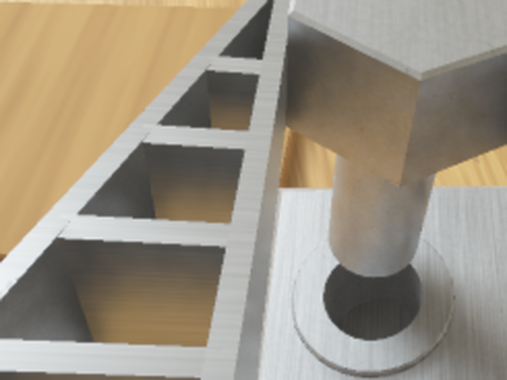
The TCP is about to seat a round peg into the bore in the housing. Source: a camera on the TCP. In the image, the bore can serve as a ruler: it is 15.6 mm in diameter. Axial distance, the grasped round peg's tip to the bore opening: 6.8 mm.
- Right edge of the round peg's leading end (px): (405, 242)
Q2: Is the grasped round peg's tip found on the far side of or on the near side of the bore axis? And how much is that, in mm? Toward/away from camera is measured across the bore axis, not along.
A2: Far side, 5 mm
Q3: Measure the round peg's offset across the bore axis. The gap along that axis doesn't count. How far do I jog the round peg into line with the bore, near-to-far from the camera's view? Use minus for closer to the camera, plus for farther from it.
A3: -5 mm
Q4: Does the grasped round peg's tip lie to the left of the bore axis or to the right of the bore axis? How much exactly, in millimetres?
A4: Right, 1 mm
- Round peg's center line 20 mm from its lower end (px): (386, 162)
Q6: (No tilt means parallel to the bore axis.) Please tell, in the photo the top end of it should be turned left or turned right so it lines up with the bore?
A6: left
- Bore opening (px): (372, 293)
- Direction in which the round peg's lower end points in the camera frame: [-0.13, 0.69, 0.71]
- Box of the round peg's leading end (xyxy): [338, 215, 405, 272]
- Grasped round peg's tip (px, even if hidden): (372, 243)
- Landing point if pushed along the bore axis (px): (374, 265)
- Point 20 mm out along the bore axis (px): (366, 223)
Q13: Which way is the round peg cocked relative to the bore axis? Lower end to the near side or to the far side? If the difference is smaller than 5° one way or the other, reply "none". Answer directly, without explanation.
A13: none
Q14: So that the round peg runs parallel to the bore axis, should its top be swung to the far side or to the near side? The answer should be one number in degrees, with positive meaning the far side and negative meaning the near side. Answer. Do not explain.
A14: -1
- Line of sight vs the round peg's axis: 33°
